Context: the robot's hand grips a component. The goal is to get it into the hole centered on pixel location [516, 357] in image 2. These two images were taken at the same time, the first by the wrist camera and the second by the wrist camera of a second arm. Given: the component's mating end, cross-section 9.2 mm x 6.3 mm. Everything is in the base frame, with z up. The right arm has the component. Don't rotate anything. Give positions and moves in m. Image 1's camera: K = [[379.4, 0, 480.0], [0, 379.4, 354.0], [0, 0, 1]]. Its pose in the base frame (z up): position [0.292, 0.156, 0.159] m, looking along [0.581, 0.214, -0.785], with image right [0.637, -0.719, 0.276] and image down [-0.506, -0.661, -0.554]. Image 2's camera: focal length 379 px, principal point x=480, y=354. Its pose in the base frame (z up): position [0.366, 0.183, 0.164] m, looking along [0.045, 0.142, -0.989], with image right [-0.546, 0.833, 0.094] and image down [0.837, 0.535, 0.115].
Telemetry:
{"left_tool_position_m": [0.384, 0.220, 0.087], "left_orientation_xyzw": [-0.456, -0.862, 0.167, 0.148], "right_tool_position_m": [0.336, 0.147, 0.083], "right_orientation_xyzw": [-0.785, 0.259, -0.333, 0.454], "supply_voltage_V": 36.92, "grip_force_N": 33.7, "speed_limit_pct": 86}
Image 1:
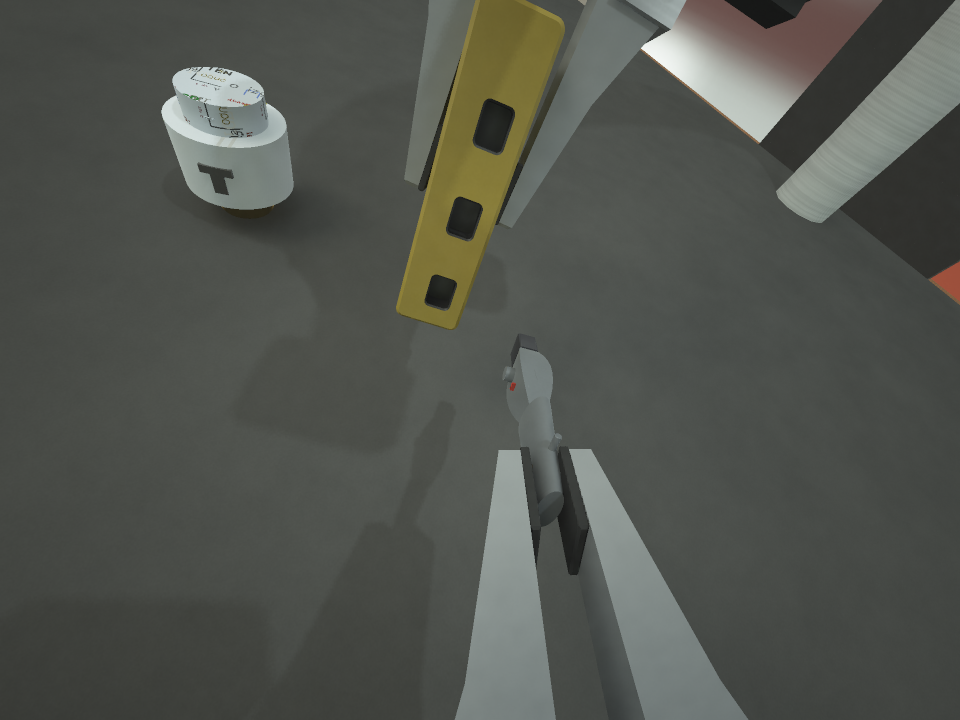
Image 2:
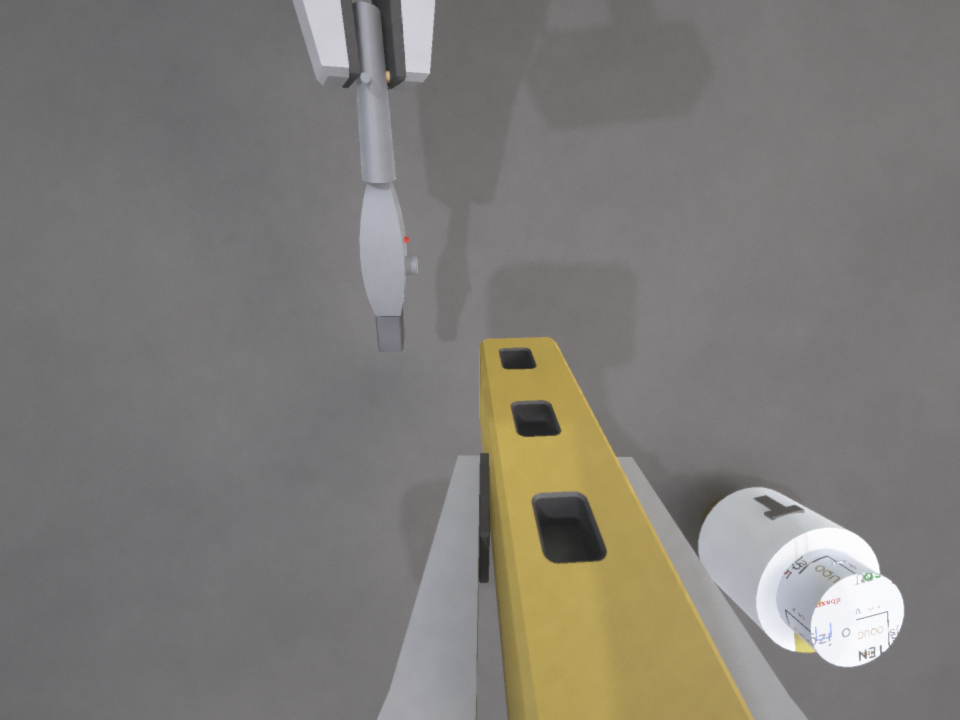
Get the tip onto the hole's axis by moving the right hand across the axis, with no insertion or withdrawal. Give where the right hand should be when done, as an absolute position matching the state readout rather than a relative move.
[0.320, 0.176, 0.093]
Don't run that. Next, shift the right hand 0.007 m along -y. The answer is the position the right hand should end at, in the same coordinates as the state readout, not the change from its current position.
[0.336, 0.140, 0.083]
